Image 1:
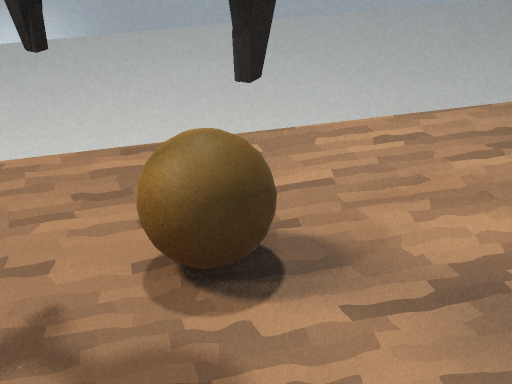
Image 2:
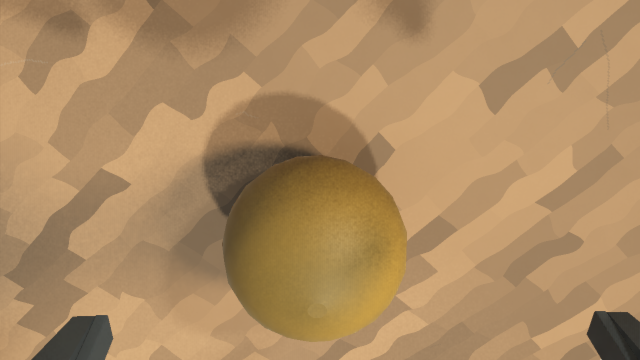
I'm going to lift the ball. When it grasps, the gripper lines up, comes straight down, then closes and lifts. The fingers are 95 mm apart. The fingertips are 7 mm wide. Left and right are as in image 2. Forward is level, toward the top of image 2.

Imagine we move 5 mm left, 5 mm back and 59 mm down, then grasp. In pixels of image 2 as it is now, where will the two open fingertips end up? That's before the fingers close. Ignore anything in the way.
[159, 194] and [481, 193]

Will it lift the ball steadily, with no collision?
No.

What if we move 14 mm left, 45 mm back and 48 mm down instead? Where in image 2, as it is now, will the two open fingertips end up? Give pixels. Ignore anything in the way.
[140, 322] and [445, 320]
